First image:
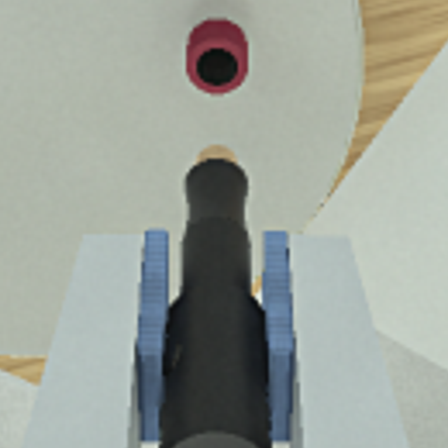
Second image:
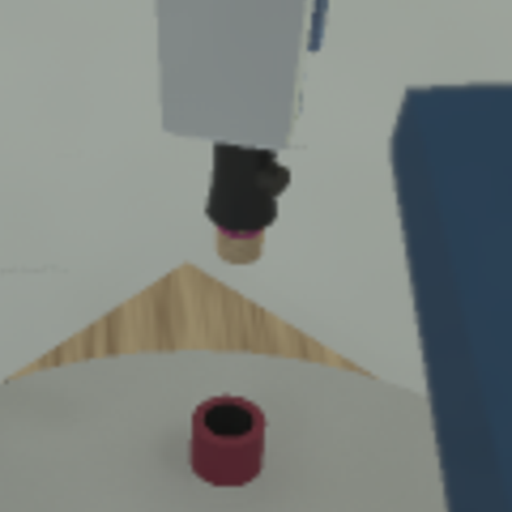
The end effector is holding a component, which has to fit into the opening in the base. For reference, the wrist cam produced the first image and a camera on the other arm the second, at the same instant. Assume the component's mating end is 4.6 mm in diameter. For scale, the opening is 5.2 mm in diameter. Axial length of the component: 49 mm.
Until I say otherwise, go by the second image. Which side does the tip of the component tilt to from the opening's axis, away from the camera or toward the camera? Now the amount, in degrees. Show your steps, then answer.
If it were straight, the component would be seen about 51° from end-on
It's seen about 51° from end-on
Its tail end leans 51 - 51 = 0°
Final answer: 0°
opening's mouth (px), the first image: (217, 67)
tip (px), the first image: (216, 162)
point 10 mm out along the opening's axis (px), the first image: (216, 106)
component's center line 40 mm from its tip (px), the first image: (215, 403)
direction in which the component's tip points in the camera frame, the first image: [-0.02, -0.60, 0.80]
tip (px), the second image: (239, 250)
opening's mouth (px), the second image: (228, 420)
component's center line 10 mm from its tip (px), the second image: (244, 168)
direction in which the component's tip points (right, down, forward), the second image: [0.03, 0.79, 0.62]
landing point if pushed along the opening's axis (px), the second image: (228, 420)
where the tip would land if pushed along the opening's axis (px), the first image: (217, 67)
